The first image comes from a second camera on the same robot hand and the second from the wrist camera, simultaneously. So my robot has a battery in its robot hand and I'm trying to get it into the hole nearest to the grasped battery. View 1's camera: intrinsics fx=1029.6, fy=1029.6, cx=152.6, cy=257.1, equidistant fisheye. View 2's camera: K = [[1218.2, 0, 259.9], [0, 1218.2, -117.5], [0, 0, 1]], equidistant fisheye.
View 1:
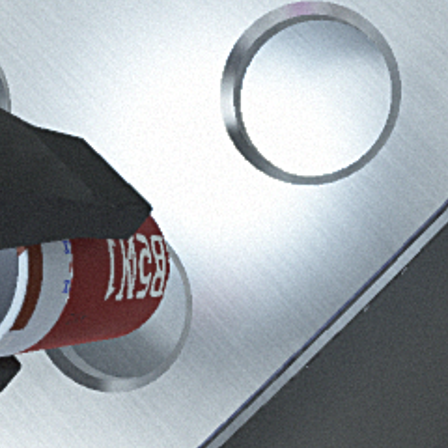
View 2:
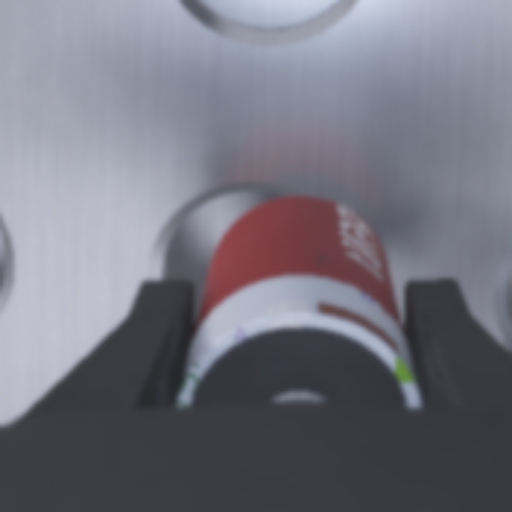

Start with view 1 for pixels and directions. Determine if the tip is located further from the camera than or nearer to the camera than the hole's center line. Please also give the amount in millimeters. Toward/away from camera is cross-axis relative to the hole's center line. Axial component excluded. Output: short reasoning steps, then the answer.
View 1: tip at (101,265), hole at (109,305)
View 2: tip at (299,281), hole at (253,284)
Let g be the gap along the axis, d the offset away from view 1's camera, and s the offset downward in view 1
s ≈ -7.2 mm
In view 1 it looks 0.6 mm out along the axis: 0.42 g + 0.91 d + 0.04 s = 0.6
In view 2 it looks -1.3 mm out along the axis: 0.33 g - 0.55 d + 0.77 s = -1.3
Solving: g = 8.2 mm, d = -2.8 mm
So: 2.8 mm nearer
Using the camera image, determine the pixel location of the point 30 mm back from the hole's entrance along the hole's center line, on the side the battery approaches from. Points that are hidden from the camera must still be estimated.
(30,314)
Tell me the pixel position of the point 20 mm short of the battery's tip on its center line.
(47,265)
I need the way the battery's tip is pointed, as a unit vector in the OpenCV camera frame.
[0.38, 0.00, 0.93]
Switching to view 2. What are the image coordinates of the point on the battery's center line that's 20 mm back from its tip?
(299,329)
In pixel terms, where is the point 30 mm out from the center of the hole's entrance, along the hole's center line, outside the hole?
(243,359)
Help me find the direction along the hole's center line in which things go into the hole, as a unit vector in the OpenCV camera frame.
[0.04, 0.00, 1.00]
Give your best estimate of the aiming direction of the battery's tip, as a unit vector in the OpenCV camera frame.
[0.03, 0.01, 1.00]
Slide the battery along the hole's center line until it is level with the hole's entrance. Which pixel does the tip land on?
(299,263)
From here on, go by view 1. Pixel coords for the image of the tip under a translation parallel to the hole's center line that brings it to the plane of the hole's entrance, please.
(120,264)
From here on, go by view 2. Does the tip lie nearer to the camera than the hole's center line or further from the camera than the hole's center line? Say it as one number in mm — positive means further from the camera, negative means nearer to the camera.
-3.9
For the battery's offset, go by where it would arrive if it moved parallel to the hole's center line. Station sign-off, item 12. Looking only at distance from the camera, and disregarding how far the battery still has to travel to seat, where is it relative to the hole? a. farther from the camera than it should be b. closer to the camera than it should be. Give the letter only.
b
